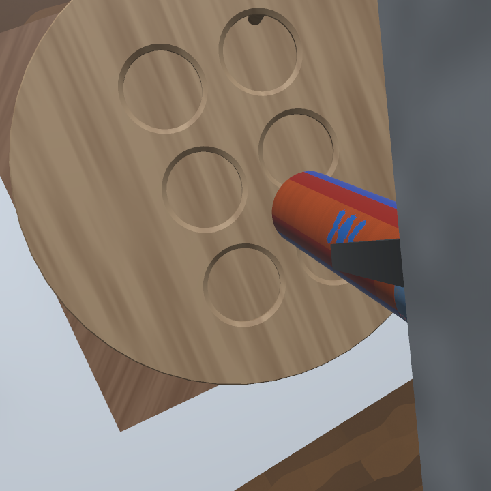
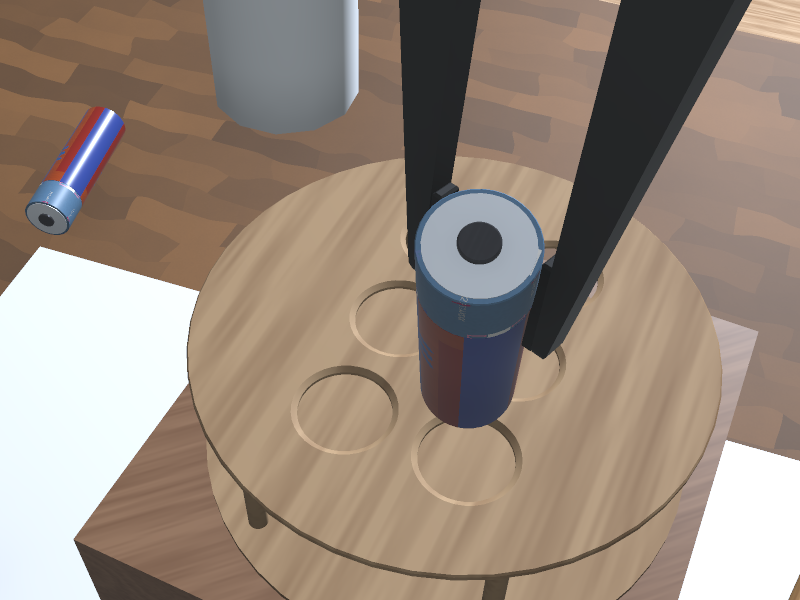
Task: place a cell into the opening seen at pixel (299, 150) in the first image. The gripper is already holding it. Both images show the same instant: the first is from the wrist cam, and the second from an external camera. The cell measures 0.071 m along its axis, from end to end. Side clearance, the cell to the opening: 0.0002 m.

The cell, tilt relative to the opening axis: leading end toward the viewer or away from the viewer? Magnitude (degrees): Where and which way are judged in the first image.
8° toward

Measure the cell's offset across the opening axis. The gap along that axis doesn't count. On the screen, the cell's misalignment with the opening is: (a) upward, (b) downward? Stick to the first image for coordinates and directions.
(b) downward
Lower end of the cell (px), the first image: [305, 207]
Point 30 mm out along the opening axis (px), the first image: [336, 137]
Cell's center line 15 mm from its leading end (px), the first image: [332, 222]
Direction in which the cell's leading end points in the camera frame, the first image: [-0.37, -0.30, 0.88]
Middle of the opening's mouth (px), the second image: [514, 359]
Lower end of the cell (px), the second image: [467, 383]
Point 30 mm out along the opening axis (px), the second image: [528, 272]
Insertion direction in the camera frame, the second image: [-0.02, 0.65, 0.76]
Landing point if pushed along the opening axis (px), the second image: [465, 397]
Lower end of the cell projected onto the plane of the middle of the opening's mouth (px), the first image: [299, 207]
